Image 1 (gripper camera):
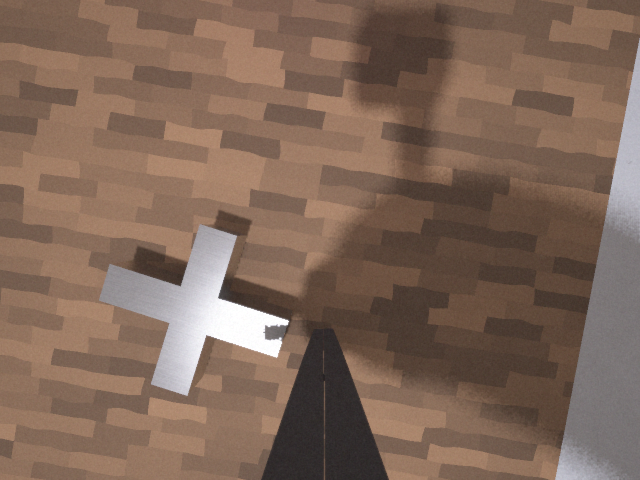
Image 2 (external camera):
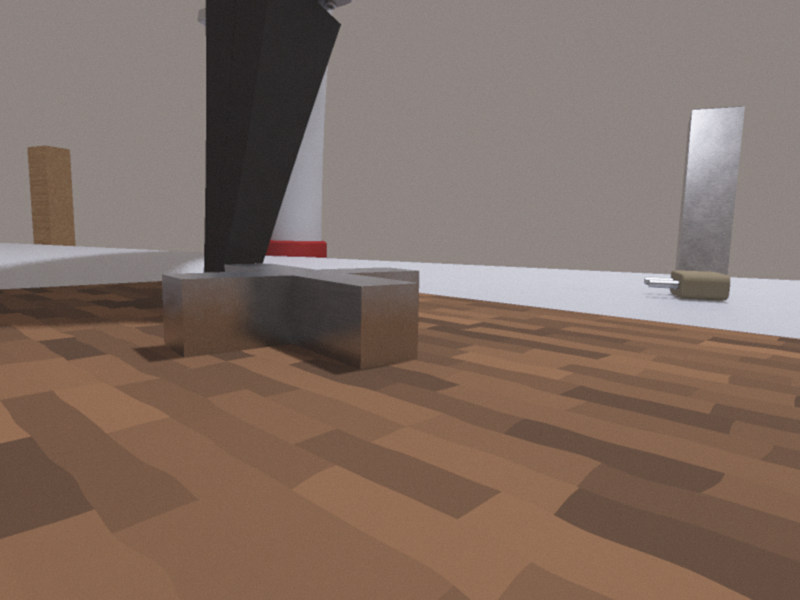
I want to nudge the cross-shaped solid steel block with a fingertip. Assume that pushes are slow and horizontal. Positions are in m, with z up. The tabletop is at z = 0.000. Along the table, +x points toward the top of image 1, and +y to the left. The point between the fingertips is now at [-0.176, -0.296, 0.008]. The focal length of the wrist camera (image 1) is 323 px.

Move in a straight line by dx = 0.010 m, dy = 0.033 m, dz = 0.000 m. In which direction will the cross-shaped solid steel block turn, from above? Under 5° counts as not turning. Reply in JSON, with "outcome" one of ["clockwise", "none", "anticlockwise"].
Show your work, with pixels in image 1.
The push goes from [323, 343] to [257, 323].
In image 1, it goes mostly left.
The center of mass is at [201, 305].
The push's line passes through the center of mass.
Pushing left, through the center of mass, slides it with almost no turn.
Answer: {"outcome": "none"}

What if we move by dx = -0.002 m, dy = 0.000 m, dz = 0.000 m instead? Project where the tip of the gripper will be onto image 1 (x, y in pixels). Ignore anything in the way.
[323, 347]

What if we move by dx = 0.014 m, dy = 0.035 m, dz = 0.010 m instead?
[248, 319]

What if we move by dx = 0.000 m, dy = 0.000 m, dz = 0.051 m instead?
[324, 397]
